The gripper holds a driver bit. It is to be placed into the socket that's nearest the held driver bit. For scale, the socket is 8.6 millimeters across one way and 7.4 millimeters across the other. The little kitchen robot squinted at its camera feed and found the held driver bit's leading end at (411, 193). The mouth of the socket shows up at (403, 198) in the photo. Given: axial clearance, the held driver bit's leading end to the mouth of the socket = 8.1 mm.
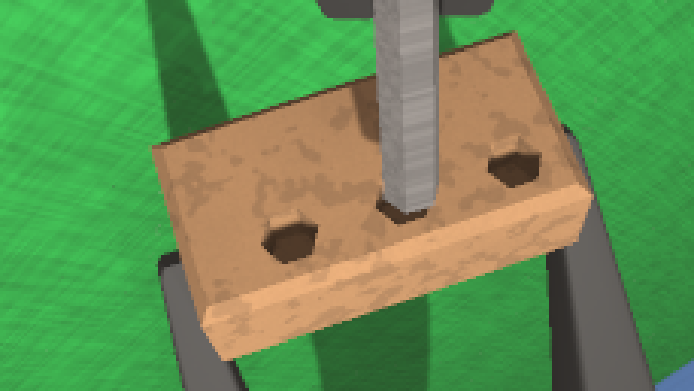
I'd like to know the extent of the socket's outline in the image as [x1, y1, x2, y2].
[375, 172, 431, 224]
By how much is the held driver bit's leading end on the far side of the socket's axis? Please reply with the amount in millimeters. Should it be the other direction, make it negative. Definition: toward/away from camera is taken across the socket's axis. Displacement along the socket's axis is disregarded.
-3.0
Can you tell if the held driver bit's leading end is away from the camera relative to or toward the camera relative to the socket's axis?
Toward
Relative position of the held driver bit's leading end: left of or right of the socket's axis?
Right
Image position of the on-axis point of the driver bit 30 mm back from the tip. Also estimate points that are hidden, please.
(407, 20)
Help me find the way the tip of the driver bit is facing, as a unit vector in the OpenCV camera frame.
[0.04, 0.61, 0.79]
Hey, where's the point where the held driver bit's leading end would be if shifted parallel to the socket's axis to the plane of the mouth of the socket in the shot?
(412, 217)
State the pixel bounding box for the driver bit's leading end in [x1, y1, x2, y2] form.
[388, 175, 435, 212]
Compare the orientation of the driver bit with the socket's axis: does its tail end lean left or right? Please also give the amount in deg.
0°
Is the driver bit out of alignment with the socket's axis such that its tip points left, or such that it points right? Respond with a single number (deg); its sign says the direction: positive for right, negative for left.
0
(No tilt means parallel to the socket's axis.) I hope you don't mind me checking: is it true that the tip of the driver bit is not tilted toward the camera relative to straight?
No
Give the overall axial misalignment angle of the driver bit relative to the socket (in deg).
16°
